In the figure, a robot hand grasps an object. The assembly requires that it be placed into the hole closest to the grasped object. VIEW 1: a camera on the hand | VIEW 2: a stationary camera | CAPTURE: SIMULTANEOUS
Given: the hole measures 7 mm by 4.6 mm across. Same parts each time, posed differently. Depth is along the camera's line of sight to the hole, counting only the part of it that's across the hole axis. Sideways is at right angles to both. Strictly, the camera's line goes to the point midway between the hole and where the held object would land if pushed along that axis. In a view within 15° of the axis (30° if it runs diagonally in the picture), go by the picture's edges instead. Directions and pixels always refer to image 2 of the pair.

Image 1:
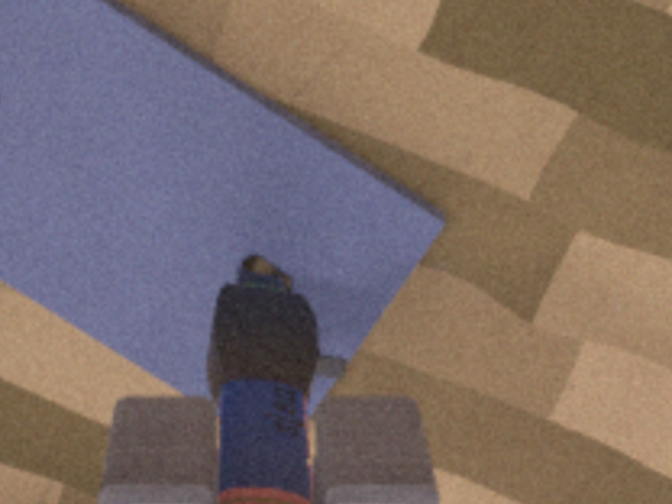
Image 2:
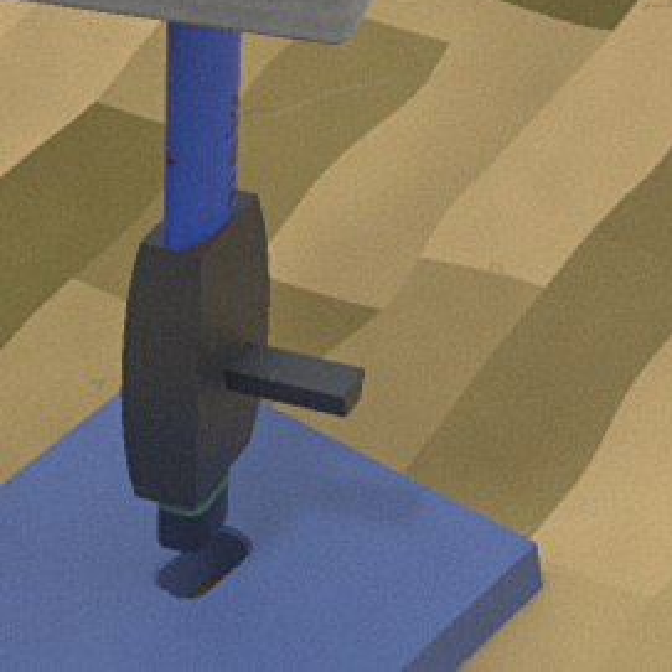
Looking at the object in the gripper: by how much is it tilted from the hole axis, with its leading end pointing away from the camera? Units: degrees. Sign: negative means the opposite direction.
-6.7
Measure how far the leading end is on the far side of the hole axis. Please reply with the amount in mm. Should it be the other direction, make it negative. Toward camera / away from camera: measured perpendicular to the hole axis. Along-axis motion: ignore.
0.2
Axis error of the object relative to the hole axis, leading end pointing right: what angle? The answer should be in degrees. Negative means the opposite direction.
-11.0
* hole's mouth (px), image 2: (202, 561)

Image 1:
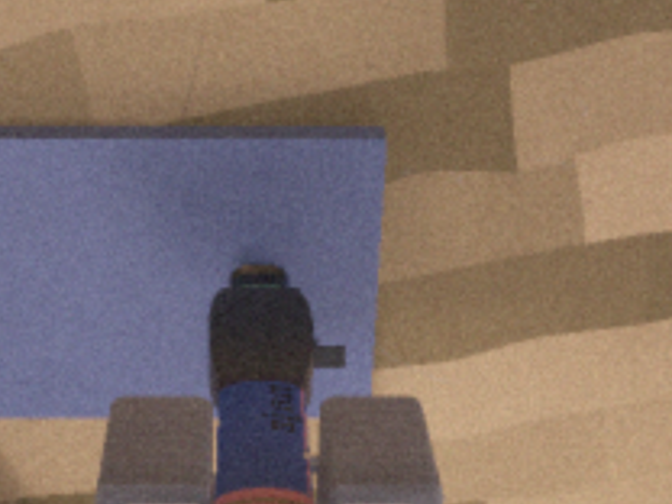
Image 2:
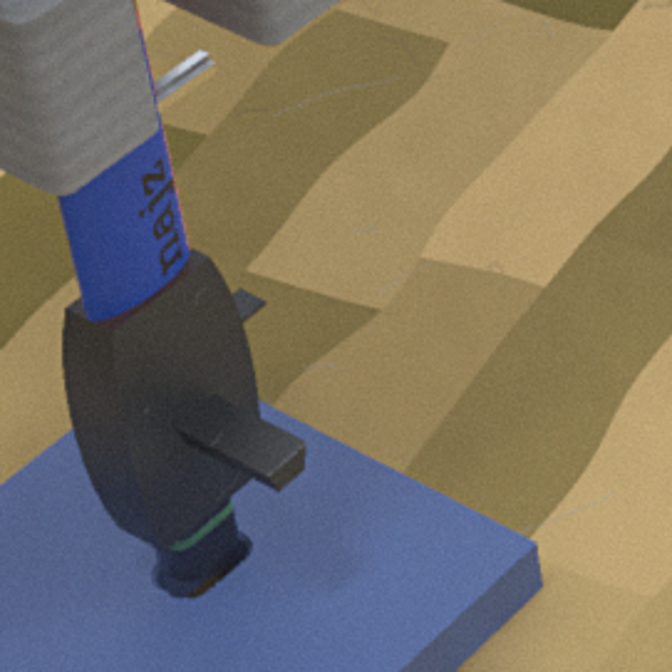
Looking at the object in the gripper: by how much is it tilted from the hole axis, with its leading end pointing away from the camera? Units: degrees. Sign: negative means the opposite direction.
0.0
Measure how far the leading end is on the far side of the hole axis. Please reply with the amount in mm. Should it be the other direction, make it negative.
0.0
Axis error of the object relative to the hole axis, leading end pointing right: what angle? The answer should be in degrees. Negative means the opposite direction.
0.0
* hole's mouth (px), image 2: (202, 561)

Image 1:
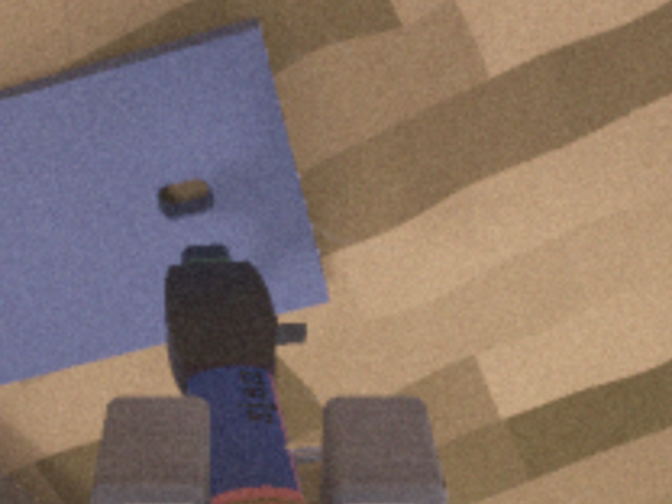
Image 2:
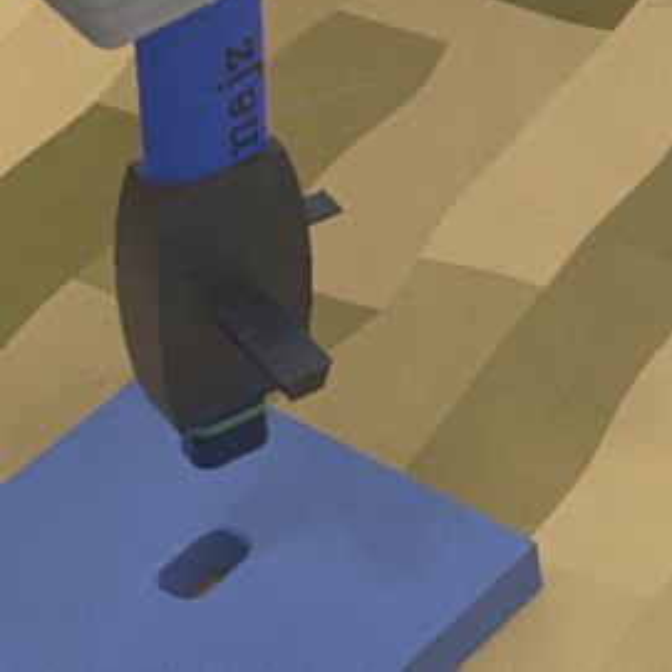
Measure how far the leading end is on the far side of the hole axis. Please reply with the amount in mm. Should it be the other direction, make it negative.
-1.4
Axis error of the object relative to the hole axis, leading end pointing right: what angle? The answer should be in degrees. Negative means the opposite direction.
-6.0
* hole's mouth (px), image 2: (202, 561)

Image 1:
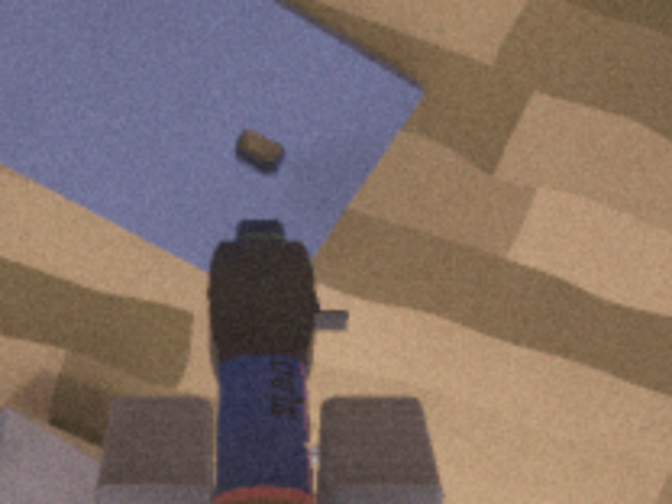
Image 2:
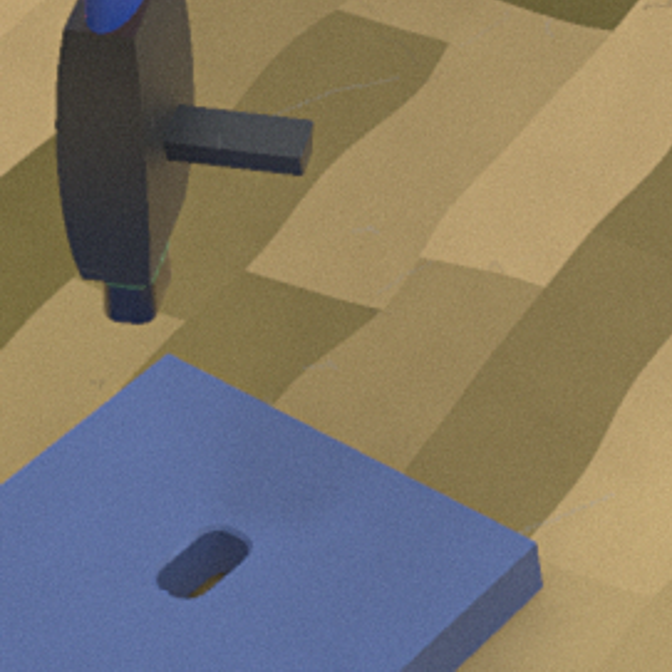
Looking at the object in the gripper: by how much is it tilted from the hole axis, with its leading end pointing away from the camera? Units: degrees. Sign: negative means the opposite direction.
2.9
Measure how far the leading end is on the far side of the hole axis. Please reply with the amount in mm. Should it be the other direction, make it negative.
-0.2
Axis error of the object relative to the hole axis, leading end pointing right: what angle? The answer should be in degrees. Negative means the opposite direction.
-6.5
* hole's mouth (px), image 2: (202, 561)

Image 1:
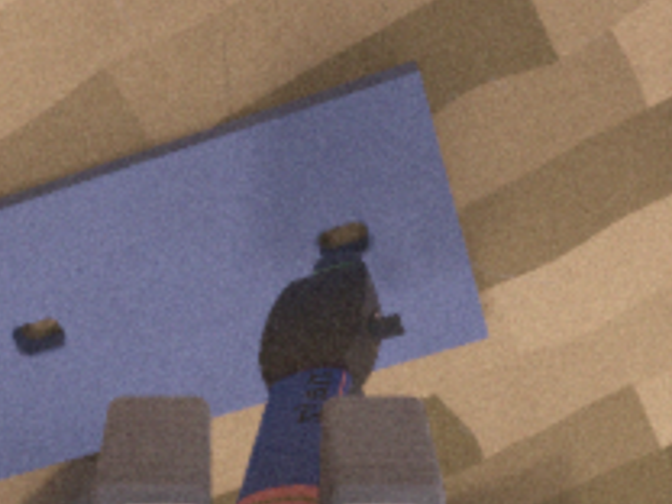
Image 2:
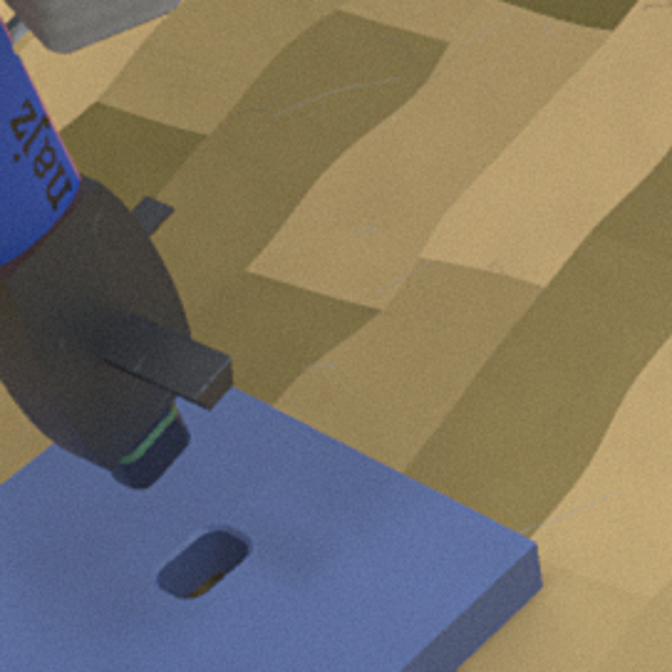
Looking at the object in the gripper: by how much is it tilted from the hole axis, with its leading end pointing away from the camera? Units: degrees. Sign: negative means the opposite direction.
6.6
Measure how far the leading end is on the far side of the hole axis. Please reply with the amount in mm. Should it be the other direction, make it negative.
1.0
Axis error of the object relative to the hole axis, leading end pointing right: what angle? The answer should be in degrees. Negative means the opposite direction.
8.8
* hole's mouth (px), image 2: (202, 561)
